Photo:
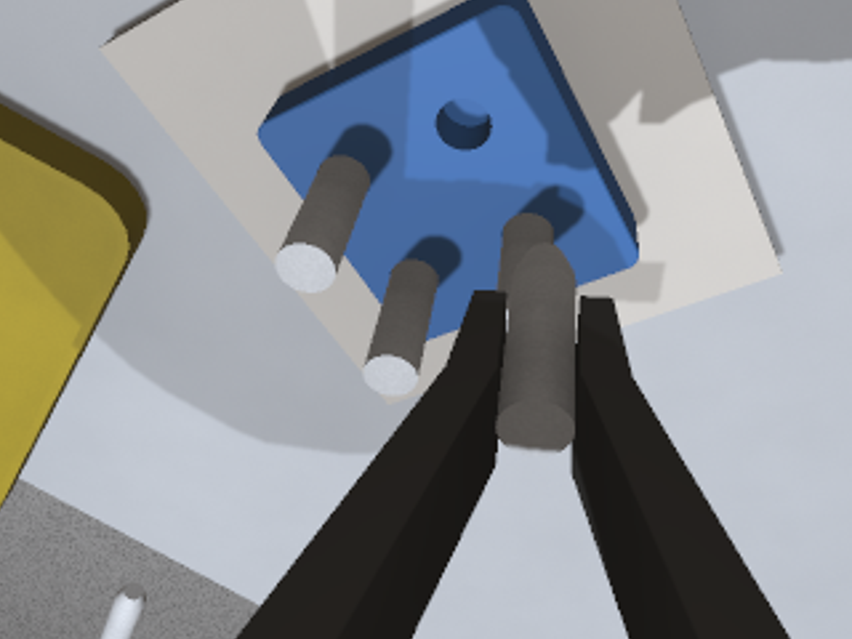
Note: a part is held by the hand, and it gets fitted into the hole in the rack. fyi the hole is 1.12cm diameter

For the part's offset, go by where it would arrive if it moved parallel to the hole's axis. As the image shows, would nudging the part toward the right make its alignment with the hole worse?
Yes
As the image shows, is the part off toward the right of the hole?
Yes
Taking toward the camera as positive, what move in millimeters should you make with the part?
10.1 mm
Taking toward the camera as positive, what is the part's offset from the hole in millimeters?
-10.1 mm
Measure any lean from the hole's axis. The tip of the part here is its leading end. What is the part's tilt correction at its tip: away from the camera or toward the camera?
The tip needs 2° toward the camera.
